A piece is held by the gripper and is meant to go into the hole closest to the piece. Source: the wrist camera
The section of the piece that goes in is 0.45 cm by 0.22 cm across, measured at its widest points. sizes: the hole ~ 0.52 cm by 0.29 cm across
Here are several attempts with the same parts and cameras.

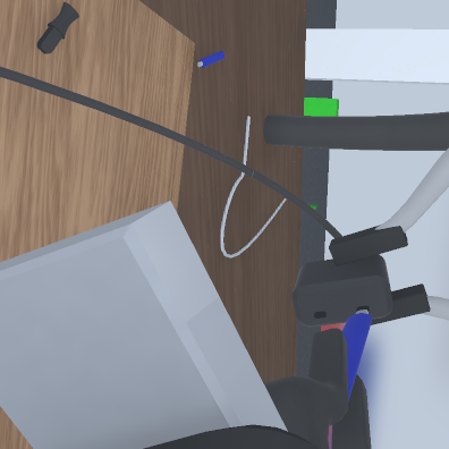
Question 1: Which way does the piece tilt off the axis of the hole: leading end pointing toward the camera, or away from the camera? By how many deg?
away, 12.5°

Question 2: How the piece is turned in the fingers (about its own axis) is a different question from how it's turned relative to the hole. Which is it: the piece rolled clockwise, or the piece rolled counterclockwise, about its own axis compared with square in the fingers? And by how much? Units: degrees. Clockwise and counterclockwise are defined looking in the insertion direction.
counterclockwise, 0.7°

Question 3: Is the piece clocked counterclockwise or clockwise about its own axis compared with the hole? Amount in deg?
counterclockwise, 9.5°

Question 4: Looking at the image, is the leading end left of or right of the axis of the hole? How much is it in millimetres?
left, 0.4 mm

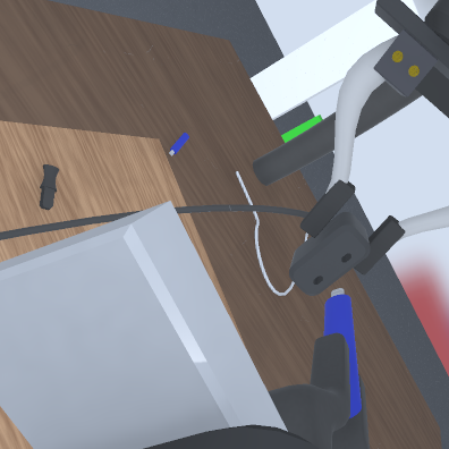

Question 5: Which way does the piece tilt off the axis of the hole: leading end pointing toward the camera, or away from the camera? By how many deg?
away, 1.2°

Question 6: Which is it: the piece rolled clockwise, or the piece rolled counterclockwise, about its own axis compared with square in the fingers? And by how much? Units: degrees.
clockwise, 0.7°

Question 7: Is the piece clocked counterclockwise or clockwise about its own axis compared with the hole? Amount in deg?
clockwise, 21.5°

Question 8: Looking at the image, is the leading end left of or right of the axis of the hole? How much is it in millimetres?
left, 3.9 mm

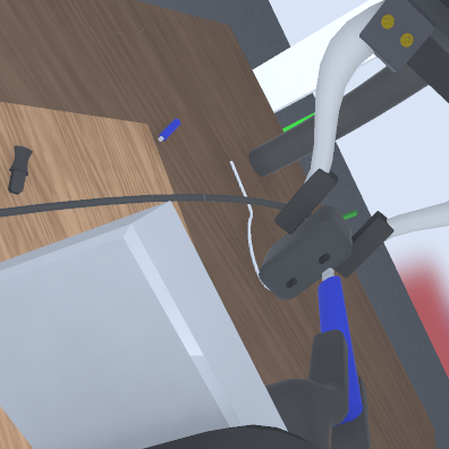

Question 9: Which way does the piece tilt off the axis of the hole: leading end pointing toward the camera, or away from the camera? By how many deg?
toward, 7.3°

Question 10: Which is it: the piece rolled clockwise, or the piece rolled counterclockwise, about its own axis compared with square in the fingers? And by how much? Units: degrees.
counterclockwise, 21.0°

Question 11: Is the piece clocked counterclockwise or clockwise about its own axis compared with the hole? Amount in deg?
counterclockwise, 1.4°

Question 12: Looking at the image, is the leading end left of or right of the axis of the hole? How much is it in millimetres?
right, 1.7 mm

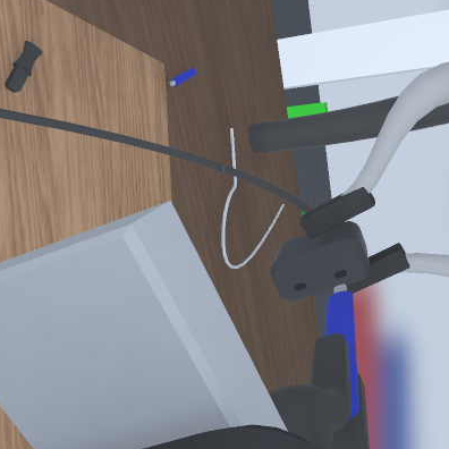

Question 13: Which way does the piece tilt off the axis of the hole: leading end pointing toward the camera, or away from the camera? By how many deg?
0.0°

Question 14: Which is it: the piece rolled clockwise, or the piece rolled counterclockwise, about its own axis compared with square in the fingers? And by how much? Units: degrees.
0.0°

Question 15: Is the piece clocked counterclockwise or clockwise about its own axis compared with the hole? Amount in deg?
0.0°

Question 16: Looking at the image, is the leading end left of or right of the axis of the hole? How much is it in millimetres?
0.0 mm

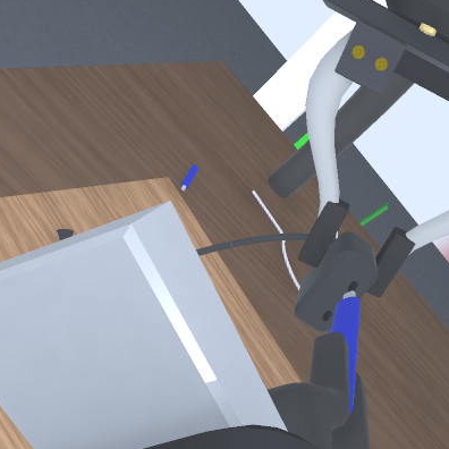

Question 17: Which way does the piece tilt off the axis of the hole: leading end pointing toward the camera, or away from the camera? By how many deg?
away, 3.7°

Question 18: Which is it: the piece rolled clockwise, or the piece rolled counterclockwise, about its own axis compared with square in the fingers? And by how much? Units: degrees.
counterclockwise, 8.3°

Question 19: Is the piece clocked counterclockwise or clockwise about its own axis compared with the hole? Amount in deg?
clockwise, 25.0°

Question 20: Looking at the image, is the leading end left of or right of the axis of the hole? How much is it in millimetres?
left, 1.2 mm

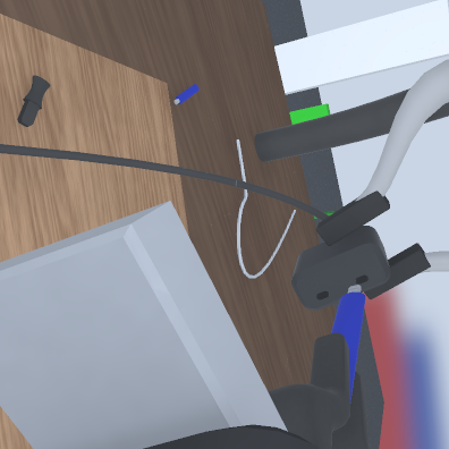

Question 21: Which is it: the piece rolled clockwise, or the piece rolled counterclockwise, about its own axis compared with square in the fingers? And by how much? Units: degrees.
counterclockwise, 0.1°

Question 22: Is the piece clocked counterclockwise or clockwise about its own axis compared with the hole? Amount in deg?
clockwise, 5.3°

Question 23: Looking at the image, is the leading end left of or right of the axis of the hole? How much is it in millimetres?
left, 2.7 mm

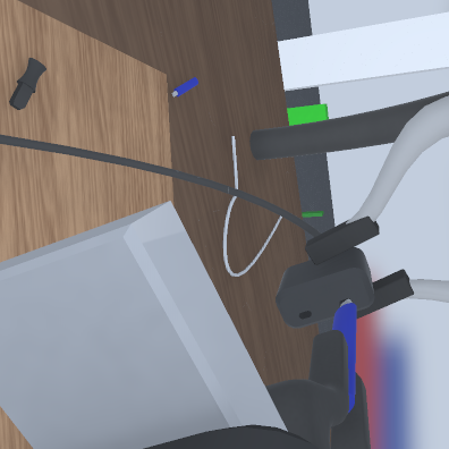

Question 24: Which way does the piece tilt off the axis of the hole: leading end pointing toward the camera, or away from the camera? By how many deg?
away, 8.0°

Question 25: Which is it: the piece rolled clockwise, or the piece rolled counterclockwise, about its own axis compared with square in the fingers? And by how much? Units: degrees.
counterclockwise, 21.3°

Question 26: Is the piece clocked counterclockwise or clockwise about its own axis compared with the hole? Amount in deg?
counterclockwise, 21.3°

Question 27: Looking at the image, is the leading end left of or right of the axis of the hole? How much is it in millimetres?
right, 0.3 mm

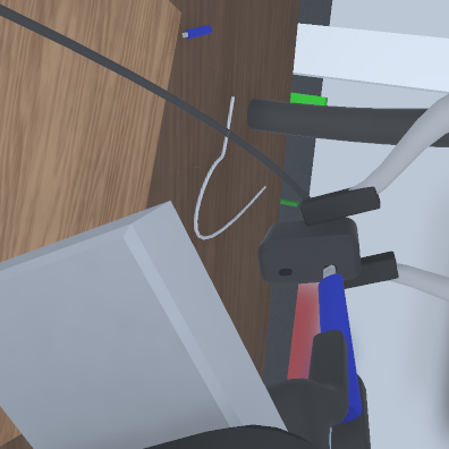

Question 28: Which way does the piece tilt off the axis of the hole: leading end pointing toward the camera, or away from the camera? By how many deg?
toward, 9.3°

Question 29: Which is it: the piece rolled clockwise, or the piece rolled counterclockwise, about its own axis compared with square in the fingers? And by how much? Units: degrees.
counterclockwise, 13.3°

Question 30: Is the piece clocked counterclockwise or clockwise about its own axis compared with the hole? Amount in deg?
counterclockwise, 27.3°

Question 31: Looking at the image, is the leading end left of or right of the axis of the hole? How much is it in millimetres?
left, 0.4 mm
